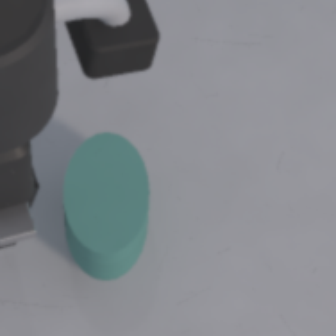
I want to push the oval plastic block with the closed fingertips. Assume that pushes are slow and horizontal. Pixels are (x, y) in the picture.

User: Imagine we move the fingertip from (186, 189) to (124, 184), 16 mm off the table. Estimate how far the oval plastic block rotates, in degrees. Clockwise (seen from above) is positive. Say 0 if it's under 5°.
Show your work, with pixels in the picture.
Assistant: In the picture, it goes mostly left.
The center of mass is at (106, 206).
The push's line passes above the center of mass.
Pushing left, above the center of mass, turns it counterclockwise.
Answer: -20
